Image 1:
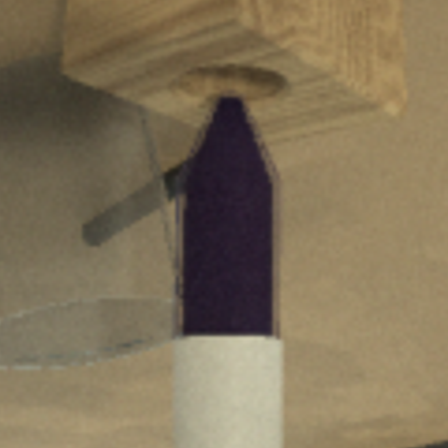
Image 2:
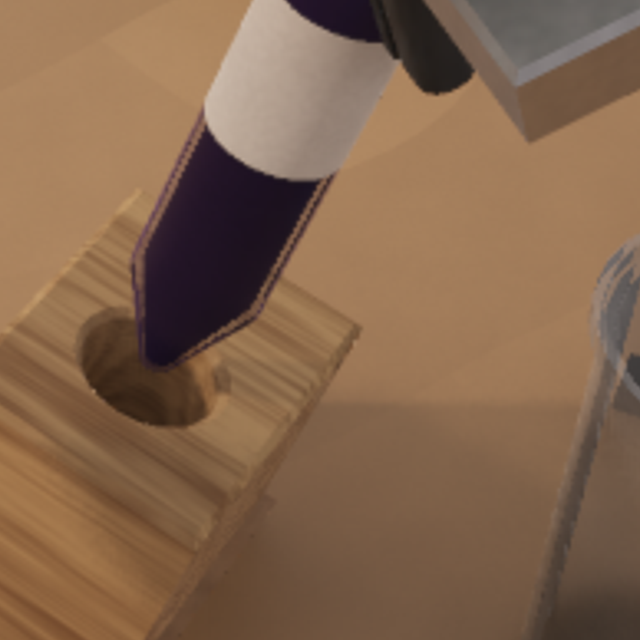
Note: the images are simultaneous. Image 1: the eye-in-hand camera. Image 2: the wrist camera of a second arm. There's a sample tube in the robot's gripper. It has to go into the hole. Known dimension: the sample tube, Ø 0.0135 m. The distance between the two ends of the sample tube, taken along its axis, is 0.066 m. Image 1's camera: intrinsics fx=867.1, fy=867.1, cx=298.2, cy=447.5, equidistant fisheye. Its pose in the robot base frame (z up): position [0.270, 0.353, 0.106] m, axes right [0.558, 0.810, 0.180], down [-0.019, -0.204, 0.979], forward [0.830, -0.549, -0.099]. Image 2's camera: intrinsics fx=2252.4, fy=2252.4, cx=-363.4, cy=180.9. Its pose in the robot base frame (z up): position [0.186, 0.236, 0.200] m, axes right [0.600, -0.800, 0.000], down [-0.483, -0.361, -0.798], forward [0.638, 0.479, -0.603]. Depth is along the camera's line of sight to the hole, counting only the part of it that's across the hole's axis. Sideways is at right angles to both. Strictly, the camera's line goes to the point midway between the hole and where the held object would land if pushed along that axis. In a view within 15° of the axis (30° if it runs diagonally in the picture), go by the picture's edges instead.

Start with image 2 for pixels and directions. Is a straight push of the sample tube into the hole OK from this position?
Yes. It's lined up and straight, so guide it straight in.
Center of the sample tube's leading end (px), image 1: (230,94)
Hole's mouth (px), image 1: (230,88)
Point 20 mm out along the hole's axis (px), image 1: (228,233)
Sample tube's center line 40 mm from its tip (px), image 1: (227,397)
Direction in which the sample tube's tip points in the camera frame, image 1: [0.00, -1.00, -0.02]
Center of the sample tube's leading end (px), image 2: (155,360)
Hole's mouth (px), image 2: (152,365)
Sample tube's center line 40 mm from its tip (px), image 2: (305,70)
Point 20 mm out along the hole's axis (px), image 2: (222,231)
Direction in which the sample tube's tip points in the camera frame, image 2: [-0.17, 0.70, 0.69]
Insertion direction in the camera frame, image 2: [-0.17, 0.70, 0.69]
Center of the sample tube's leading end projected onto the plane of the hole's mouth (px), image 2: (152,365)
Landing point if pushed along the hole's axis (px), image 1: (230,88)
